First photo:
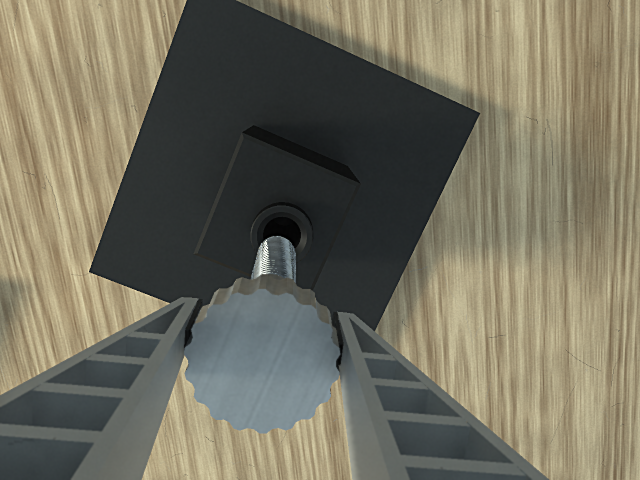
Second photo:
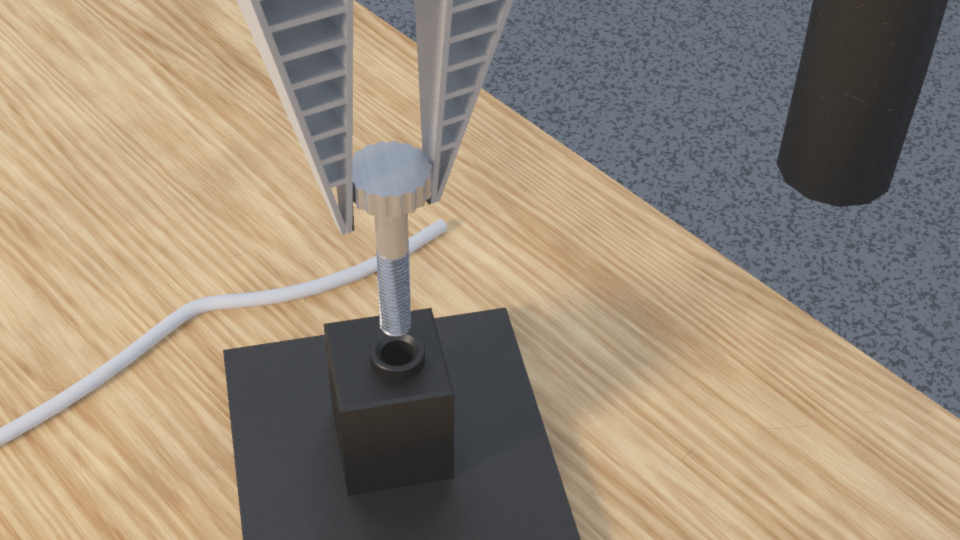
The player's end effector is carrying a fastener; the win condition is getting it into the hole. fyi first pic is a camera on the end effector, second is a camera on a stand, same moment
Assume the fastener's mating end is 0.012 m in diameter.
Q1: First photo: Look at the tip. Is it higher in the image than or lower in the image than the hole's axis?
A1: Lower
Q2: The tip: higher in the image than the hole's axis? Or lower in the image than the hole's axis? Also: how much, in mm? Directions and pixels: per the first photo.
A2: 1.6 mm lower
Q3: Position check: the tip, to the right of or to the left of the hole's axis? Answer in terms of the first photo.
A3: Left
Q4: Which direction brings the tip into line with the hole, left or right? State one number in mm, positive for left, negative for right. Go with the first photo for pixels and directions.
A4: -1.2
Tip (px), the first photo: [276, 253]
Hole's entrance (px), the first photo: [281, 236]
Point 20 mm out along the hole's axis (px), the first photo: [280, 251]
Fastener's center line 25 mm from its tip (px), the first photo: [273, 277]
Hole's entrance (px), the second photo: [397, 349]
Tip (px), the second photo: [395, 325]
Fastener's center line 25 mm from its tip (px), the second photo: [393, 279]
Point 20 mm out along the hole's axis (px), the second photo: [395, 314]
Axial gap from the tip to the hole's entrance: 16.1 mm
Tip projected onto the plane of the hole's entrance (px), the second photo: [397, 353]
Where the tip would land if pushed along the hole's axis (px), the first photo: [278, 241]
